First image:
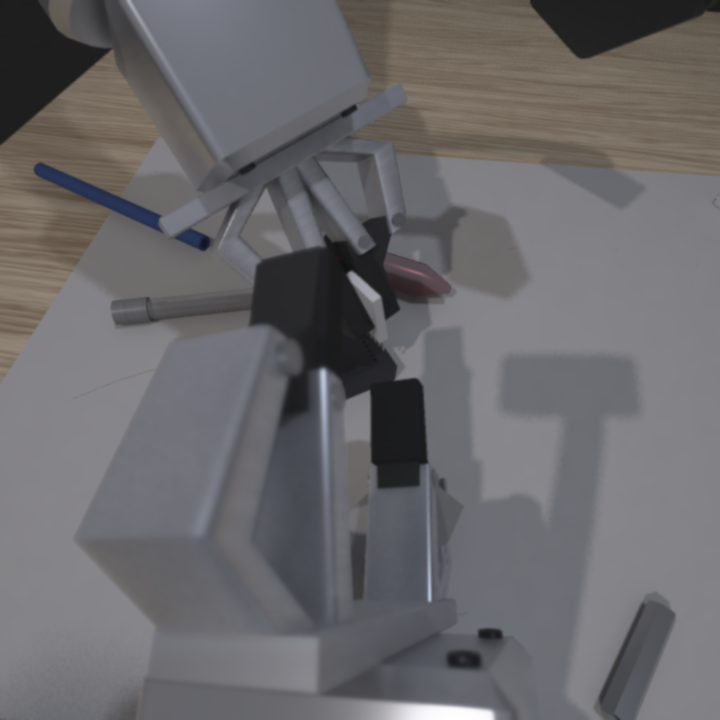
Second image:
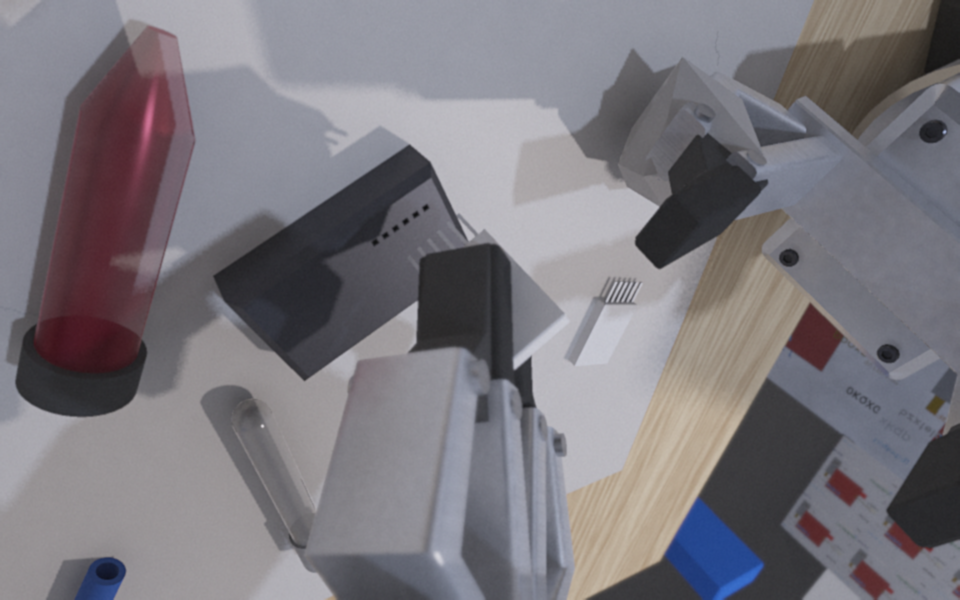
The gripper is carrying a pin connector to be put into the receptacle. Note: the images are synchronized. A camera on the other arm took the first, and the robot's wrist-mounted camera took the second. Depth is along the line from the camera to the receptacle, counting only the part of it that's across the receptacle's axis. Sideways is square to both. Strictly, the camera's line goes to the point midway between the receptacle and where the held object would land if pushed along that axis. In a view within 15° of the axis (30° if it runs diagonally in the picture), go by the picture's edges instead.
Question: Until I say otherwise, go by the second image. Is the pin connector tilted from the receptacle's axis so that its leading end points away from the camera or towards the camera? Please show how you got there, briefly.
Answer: Leading end at [433, 236]
30 mm back along its center line: [523, 340]
If it were straight, that would be at [518, 321]
The difference has a component of 19.6 px away from the camera
At about 3.61 px/mm, that's 19.6 / 3.61 = 5.4 mm
Its rear end leans asin(5.4 / 30) = 10° that way, so its leading end points towards the camera
Answer: Towards

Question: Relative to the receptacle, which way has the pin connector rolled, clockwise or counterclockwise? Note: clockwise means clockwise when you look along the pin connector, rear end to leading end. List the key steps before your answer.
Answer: Across its leading end, its midline runs from [408, 258] to [459, 213]
Matched to the receptacle, that would run from [405, 255] to [461, 216]
So it's rolled about 10° counterclockwise
Answer: Counterclockwise

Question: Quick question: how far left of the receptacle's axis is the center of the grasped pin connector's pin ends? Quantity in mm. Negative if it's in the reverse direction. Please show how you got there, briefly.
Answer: Leading end at [433, 236], receptacle at [400, 225]
Gap along the axis ≈ 9.1 mm
Pushed straight in, it lands at [413, 215]
Its miss has a component of 15.9 px right
Scale that way ≈ 4.84 px/mm
Offset = 15.9 / 4.84 = 3.3 mm
Answer: -3.3

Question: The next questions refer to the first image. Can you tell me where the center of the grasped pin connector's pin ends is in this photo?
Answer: [373, 339]

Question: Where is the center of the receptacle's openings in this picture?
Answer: [368, 348]

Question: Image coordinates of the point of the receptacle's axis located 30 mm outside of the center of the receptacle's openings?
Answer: [371, 297]

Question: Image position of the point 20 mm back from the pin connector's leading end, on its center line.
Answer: [366, 308]

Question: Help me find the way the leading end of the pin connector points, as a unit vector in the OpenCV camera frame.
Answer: [0.14, 0.53, 0.84]

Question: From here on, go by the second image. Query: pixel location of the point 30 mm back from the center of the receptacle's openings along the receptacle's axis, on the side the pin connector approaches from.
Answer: [474, 304]

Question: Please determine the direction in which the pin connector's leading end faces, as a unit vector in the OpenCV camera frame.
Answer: [-0.55, -0.65, 0.52]

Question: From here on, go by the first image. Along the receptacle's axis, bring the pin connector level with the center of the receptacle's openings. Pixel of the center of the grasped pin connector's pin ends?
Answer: [372, 353]

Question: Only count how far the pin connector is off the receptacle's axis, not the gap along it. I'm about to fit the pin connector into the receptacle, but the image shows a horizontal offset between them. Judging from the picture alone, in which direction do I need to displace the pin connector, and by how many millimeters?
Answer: Left, 1.9 mm.
